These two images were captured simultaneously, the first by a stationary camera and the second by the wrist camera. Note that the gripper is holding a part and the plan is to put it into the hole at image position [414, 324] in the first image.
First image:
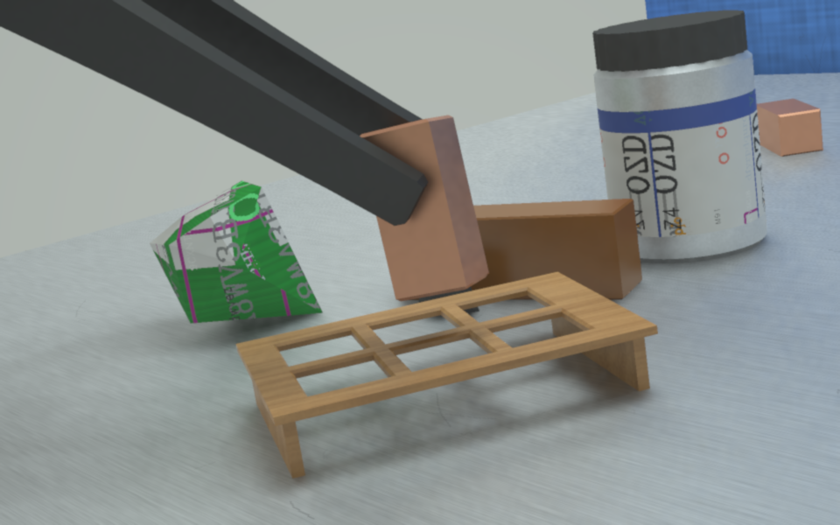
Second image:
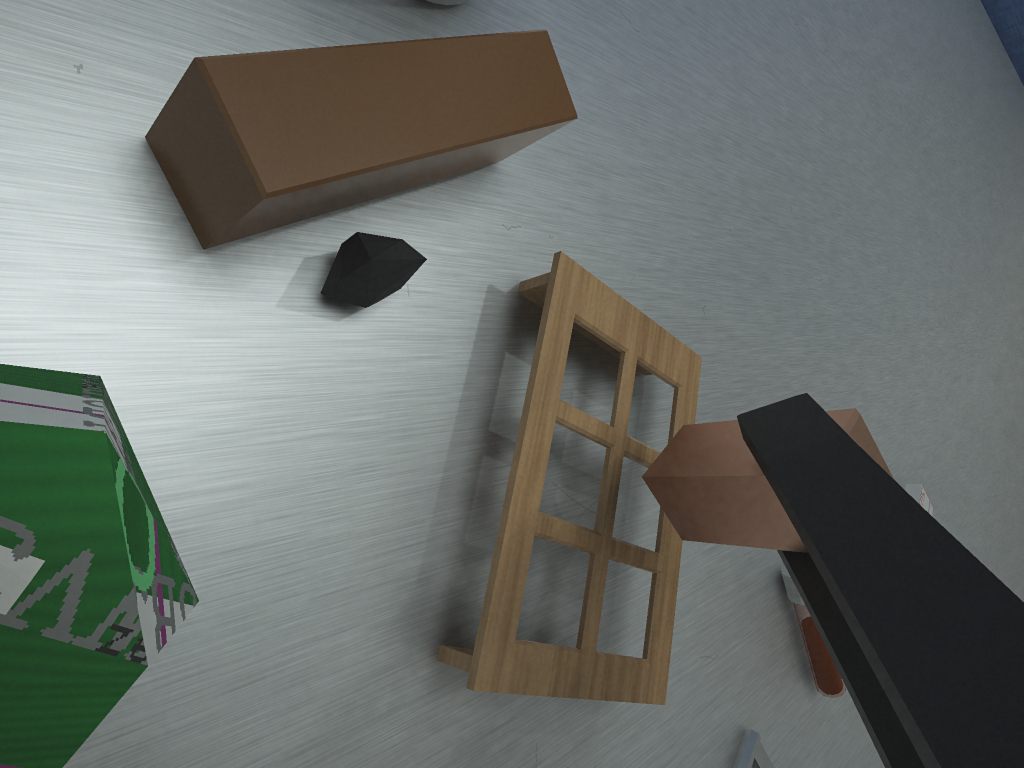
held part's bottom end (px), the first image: (443, 289)
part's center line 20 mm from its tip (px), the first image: (425, 209)
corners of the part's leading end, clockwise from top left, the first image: (400, 301), (423, 288), (485, 277), (465, 289)
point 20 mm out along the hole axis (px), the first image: (402, 250)
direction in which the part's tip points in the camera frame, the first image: [0.23, 0.97, 0.09]
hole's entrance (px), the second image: (579, 477)
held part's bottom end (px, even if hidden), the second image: (679, 481)
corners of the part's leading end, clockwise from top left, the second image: (680, 430), (713, 485), (679, 534), (642, 477)
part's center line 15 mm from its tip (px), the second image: (735, 481)
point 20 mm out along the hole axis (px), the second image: (656, 477)
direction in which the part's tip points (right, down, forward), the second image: [-0.55, 0.13, 0.83]
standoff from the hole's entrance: 13 mm
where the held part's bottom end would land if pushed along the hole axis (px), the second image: (632, 481)
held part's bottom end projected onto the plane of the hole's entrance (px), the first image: (451, 339)

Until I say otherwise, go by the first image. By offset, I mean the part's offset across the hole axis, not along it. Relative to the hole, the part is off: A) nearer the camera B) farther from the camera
A

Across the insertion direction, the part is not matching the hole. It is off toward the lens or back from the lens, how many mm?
Toward the lens, 18 mm.

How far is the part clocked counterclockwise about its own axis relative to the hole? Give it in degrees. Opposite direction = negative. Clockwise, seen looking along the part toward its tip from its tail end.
-34

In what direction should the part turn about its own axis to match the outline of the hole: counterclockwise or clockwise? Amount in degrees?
34 degrees counterclockwise

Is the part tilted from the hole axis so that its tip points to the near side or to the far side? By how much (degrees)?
9 degrees to the near side

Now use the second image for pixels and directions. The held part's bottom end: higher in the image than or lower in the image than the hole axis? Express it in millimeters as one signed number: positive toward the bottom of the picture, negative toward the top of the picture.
1

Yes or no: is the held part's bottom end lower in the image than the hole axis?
yes
